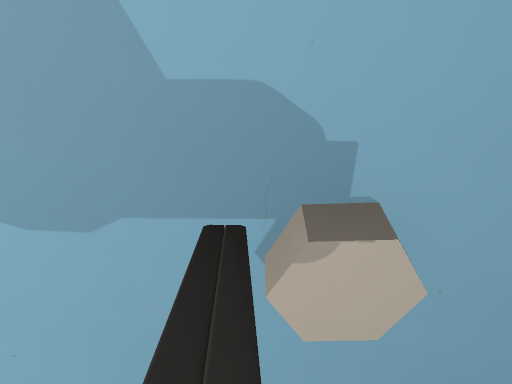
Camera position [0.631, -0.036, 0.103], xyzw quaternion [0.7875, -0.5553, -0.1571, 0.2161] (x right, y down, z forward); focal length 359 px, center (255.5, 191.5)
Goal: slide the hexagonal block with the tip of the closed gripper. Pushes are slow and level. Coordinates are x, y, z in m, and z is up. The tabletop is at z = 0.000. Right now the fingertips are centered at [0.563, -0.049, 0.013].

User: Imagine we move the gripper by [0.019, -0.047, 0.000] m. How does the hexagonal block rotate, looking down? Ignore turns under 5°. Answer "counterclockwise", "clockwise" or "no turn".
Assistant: clockwise
